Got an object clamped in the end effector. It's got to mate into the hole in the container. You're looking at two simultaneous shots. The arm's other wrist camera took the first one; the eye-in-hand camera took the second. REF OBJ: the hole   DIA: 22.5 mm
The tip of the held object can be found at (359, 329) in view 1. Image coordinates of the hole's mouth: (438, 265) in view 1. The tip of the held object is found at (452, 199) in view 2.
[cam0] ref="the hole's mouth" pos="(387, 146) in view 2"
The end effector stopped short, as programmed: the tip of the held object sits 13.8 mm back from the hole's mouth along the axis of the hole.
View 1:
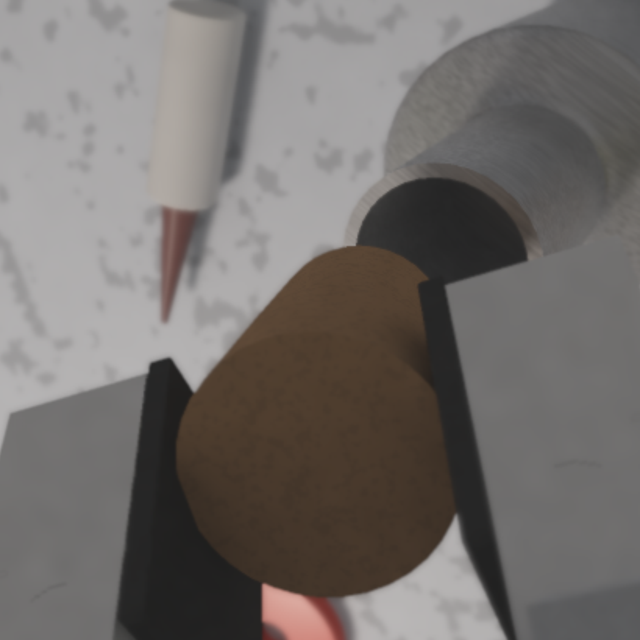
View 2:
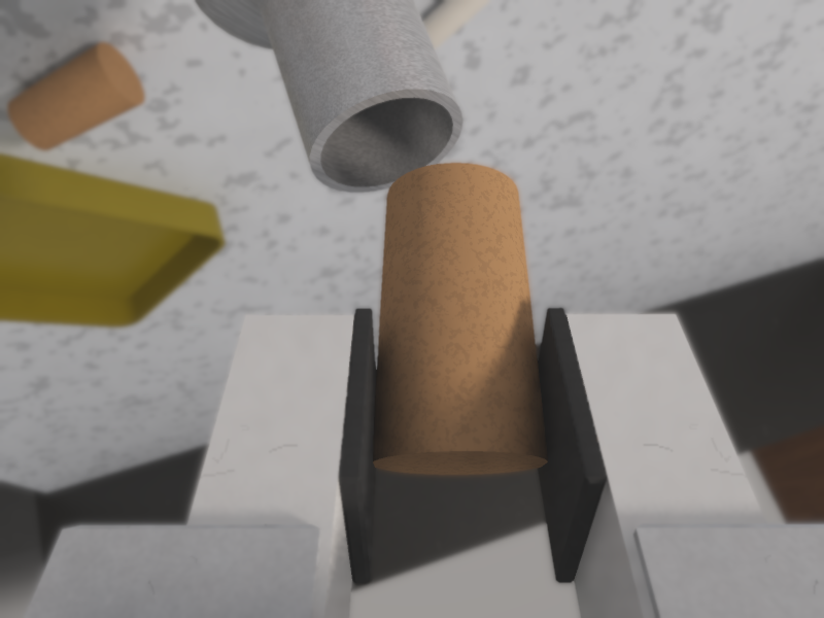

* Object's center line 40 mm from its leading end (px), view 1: (316, 469)
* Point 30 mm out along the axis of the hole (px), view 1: (345, 355)
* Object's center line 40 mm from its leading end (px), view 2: (459, 464)
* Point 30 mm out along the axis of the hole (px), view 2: (448, 309)
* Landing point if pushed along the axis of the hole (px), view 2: (423, 127)
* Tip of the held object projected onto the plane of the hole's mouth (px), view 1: (400, 291)
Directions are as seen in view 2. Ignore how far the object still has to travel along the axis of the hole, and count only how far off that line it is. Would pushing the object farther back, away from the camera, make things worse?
No
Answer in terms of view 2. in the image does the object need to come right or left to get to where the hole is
left
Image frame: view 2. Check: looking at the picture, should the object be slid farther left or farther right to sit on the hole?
Farther left
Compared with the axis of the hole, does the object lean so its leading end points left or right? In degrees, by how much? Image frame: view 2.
Right, 18°
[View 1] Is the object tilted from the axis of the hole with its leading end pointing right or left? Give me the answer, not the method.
Left
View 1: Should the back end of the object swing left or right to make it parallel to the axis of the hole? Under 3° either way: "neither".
Left
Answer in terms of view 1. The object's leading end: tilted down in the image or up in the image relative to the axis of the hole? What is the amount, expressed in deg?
Down, 7°
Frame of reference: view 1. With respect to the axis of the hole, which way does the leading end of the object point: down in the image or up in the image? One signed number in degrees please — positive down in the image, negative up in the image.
7
